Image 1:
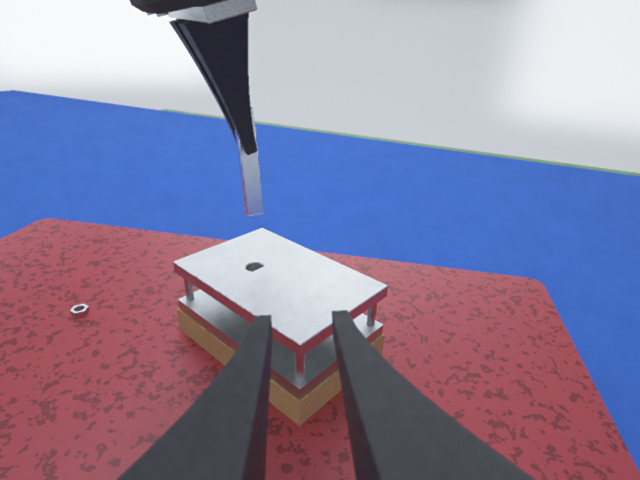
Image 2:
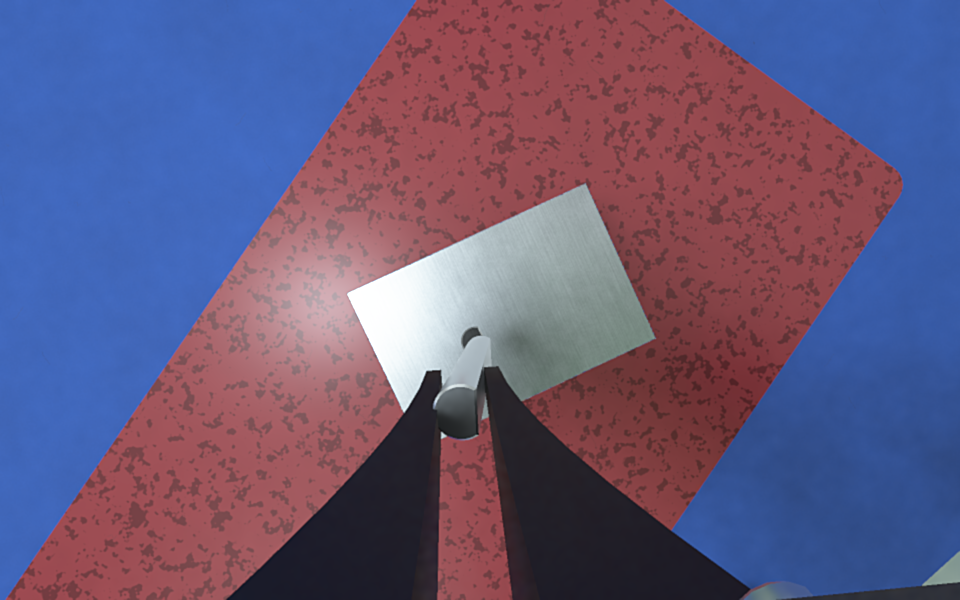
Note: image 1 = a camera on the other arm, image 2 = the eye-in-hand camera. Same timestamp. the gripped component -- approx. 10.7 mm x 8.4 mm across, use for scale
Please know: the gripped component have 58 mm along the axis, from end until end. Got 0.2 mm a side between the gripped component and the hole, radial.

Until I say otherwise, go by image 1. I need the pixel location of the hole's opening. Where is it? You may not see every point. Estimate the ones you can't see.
[254, 266]
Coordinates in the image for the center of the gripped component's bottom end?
[254, 213]
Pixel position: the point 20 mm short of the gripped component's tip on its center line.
[250, 179]
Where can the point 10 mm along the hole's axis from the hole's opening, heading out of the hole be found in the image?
[254, 252]
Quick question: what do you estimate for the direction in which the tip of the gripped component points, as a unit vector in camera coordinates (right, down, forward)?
[0.05, 0.92, 0.38]
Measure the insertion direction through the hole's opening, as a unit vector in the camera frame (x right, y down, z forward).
[-0.03, 0.90, 0.44]
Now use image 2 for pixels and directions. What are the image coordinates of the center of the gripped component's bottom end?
[481, 351]
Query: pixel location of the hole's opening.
[475, 341]
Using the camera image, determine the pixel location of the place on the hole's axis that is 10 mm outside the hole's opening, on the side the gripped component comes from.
[475, 344]
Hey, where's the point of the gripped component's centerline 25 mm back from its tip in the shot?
[475, 369]
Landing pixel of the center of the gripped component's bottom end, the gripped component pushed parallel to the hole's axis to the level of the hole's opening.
[478, 339]
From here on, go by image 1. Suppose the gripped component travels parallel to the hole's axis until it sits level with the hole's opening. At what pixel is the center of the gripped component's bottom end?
[256, 267]
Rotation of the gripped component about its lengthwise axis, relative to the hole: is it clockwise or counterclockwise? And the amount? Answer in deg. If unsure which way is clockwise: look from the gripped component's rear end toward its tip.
22 degrees clockwise
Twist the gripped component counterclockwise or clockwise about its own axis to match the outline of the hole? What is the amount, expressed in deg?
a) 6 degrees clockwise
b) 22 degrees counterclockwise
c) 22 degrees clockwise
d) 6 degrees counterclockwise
b
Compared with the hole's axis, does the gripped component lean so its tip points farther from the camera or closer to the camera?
closer
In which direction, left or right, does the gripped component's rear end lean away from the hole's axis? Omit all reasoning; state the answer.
left
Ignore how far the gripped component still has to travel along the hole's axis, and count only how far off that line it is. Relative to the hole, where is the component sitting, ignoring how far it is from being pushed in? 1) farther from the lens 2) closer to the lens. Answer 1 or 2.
2
